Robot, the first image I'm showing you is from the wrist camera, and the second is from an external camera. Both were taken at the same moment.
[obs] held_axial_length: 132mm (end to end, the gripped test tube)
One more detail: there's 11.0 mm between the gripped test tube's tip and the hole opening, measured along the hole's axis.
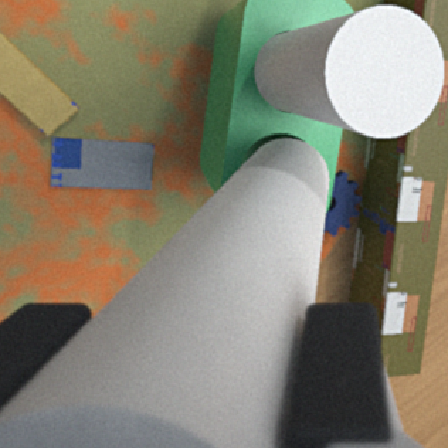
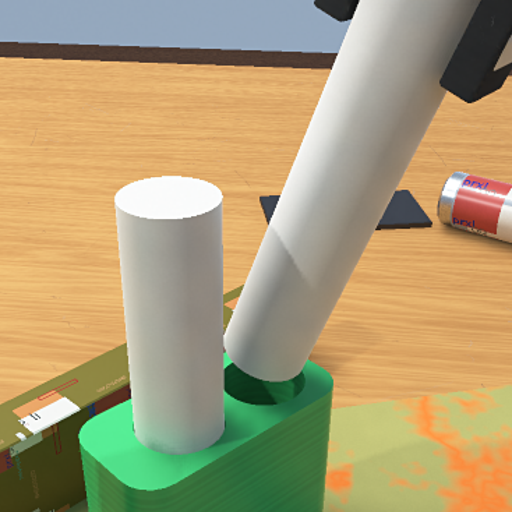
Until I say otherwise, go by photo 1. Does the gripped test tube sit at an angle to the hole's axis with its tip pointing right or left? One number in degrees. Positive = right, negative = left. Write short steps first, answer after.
Tip at [288, 178]
50 mm back along its center line: [264, 226]
If it were straight, that would be at [340, 219]
The difference has a component of 72.6 px left
At about 4.19 px/mm, that's 72.6 / 4.19 = 17.3 mm
Its rear end leans asin(17.3 / 50) = 20° that way, so its tip points right
Answer: 20
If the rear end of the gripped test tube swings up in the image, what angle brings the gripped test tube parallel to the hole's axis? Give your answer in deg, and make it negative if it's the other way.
1
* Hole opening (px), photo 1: [280, 172]
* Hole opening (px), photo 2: [262, 379]
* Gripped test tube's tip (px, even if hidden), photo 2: [263, 351]
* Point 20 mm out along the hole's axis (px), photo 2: [264, 326]
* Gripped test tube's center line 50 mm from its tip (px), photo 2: [320, 228]
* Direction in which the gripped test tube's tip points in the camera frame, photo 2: [-0.29, 0.68, 0.67]
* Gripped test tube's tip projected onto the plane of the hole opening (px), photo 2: [262, 379]
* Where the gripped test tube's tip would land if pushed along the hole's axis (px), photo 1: [280, 172]
